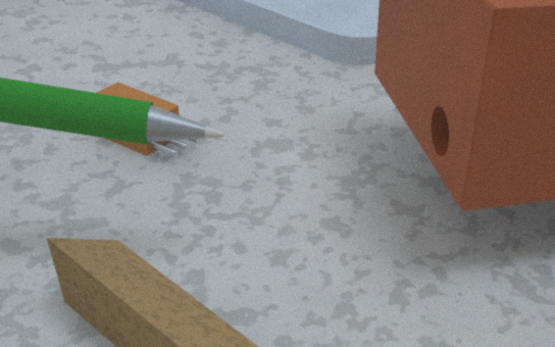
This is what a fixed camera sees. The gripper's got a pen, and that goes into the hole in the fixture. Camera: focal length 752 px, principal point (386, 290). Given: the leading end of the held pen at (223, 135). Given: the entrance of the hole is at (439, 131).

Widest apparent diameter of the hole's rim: 51 px
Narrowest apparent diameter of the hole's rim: 18 px
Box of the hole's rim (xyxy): [431, 106, 449, 156]
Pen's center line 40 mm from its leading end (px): (52, 108)
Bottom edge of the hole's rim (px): (441, 156)
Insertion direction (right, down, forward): [0.95, -0.14, 0.27]
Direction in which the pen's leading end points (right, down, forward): [0.98, 0.13, 0.16]
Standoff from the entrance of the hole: 55.3 mm
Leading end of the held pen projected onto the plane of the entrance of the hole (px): (434, 116)
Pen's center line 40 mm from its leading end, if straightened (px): (48, 150)
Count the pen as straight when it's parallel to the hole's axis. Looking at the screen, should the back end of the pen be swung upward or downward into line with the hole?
downward
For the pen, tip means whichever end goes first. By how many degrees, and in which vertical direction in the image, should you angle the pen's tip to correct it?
14° up
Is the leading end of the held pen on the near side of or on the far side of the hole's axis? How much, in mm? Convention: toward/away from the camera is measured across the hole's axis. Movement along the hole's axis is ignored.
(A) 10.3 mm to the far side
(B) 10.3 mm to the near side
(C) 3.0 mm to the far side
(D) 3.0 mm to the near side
C
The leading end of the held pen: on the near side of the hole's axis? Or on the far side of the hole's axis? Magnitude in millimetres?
Far side, 3.0 mm
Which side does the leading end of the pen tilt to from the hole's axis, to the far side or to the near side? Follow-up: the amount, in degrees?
Near side, 9°
